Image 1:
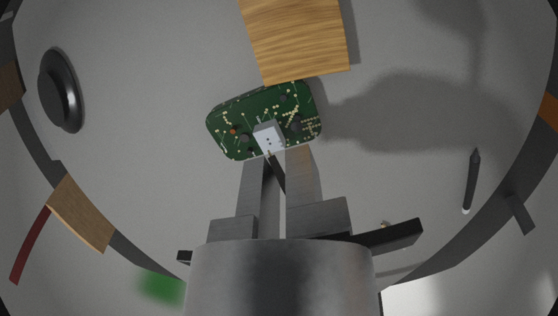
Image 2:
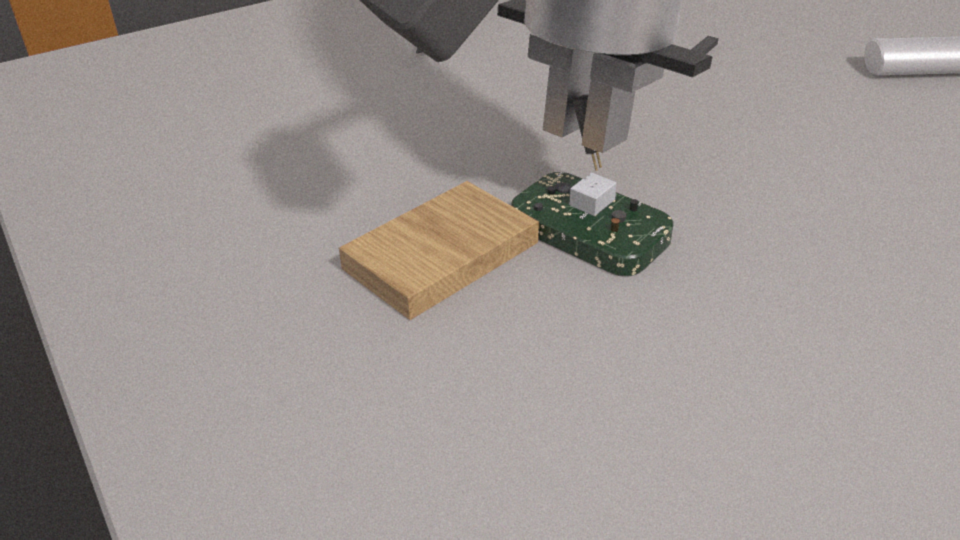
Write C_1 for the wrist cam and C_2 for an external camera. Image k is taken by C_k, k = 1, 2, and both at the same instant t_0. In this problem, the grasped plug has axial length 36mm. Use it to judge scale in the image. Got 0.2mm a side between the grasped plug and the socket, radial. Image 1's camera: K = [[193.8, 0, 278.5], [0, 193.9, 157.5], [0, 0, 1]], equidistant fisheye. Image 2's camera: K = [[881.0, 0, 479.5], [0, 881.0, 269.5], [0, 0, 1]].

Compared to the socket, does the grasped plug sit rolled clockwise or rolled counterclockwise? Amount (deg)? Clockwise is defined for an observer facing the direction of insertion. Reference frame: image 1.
Can't tell exactly from this view: probably between 21° clockwise and 9° counterclockwise. A closer look or another angle would help.

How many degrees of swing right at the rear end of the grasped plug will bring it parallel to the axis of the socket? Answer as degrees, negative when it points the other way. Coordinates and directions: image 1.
-18

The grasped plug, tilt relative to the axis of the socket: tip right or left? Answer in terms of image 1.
left

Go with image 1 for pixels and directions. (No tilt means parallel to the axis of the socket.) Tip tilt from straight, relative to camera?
10° away from the camera.

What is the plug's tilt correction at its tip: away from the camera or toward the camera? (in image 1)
The tip needs 10° toward the camera.

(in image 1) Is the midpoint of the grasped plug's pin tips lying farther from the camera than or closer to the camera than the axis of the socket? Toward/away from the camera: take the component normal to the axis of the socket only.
farther

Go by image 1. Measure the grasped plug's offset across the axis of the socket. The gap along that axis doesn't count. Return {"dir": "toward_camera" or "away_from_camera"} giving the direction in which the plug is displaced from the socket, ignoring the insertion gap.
{"dir": "away_from_camera"}

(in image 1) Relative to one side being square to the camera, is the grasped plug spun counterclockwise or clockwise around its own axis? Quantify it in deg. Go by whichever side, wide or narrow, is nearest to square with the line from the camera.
Unclear from this view: somewhere between 21° clockwise and 16° counterclockwise. A closer look or another angle would help.
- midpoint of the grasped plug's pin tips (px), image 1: (269,153)
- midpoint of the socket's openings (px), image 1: (269,141)
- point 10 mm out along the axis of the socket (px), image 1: (267,151)
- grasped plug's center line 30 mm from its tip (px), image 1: (284,184)
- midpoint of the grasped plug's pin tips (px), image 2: (598,168)
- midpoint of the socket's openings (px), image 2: (593,184)
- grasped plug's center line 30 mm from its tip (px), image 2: (584,109)
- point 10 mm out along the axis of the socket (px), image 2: (595,167)
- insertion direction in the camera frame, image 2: [0.01, 0.78, 0.63]
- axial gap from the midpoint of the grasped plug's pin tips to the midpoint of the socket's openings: 7.7 mm
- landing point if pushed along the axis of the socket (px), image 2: (597,182)
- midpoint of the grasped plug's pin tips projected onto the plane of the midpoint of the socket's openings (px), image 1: (270,145)
